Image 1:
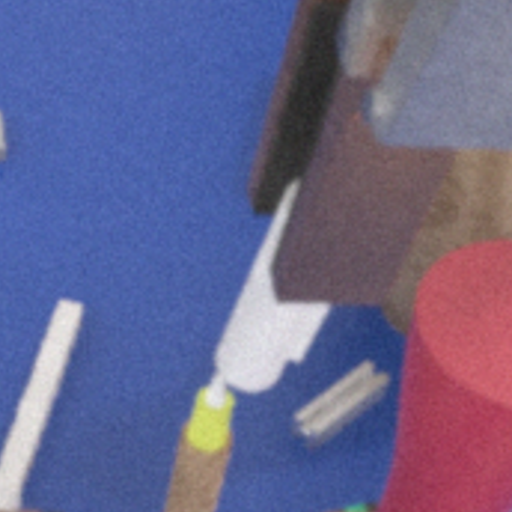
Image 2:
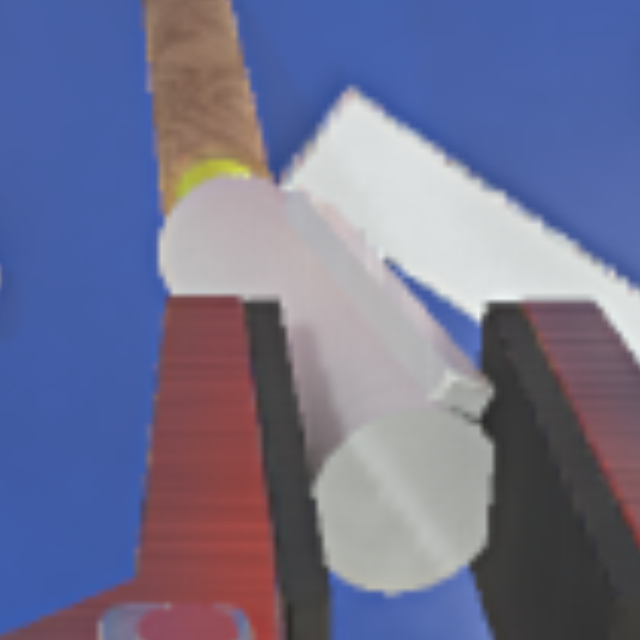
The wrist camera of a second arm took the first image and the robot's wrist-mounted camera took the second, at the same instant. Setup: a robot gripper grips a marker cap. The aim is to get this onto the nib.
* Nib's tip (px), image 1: (221, 374)
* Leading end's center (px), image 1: (247, 363)
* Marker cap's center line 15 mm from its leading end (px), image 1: (267, 321)
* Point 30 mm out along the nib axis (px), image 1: (246, 268)
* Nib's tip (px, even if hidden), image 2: (231, 284)
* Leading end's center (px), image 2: (231, 245)
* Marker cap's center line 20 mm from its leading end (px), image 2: (290, 332)
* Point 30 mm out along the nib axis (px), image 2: (258, 448)
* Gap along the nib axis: 2.8 mm
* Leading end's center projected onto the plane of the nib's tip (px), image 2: (229, 233)
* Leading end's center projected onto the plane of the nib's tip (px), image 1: (245, 372)
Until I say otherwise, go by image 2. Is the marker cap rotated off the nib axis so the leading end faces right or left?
Left
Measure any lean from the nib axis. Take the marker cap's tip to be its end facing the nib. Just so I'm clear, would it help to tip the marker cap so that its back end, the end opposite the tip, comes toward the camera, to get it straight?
No
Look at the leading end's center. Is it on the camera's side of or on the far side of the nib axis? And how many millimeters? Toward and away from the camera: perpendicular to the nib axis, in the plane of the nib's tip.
5.0 mm to the camera's side
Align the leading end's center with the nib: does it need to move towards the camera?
No
